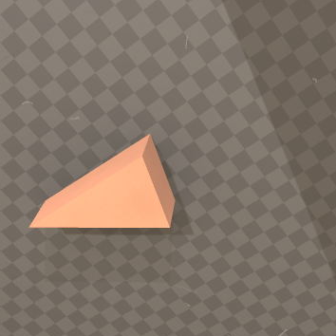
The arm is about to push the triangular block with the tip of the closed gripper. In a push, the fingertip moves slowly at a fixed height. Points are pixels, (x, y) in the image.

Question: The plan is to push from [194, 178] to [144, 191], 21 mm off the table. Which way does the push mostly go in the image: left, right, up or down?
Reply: left

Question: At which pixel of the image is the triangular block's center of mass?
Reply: [118, 191]

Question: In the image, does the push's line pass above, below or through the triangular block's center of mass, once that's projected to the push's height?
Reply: Through it

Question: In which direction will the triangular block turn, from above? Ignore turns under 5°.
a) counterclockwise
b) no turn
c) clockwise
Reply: b
